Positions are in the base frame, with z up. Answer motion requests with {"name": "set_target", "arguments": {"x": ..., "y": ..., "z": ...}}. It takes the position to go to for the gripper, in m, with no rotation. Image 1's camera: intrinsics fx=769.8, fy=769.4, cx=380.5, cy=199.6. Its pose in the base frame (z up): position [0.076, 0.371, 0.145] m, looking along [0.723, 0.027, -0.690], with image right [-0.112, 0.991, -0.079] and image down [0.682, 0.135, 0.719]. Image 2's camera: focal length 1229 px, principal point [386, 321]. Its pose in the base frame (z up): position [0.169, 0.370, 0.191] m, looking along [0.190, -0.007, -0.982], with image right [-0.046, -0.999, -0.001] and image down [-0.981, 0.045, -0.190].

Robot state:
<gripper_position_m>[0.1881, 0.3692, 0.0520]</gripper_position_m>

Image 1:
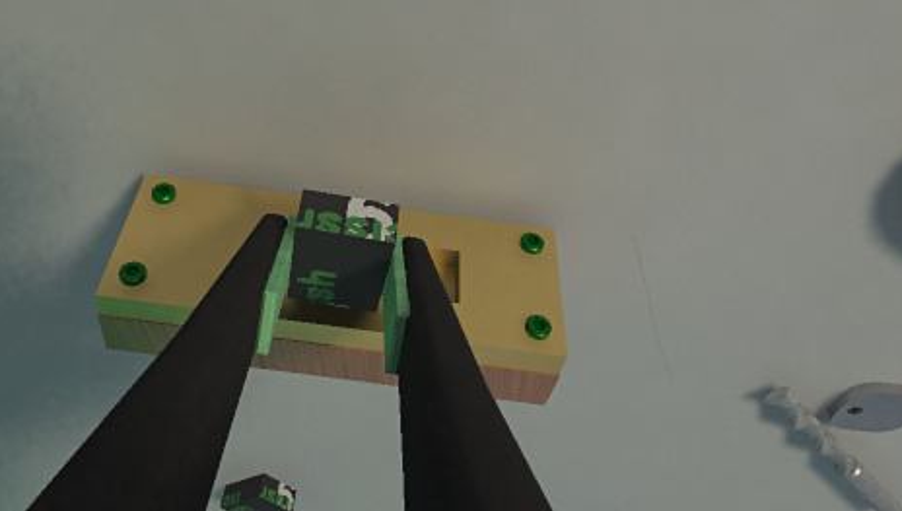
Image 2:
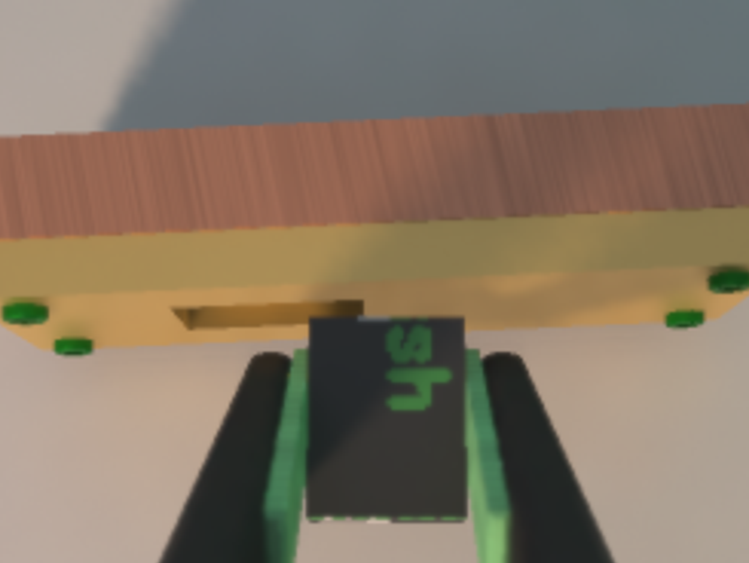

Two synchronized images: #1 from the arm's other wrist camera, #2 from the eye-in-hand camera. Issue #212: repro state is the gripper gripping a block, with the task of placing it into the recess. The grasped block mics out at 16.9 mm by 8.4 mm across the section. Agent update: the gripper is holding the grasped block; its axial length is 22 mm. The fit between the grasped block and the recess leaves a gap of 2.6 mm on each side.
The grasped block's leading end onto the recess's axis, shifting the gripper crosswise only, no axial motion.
{"name": "set_target", "arguments": {"x": 0.1881, "y": 0.3828, "z": 0.0426}}

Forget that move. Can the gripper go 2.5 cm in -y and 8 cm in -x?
{"name": "set_target", "arguments": {"x": 0.1081, "y": 0.3442, "z": 0.0520}}
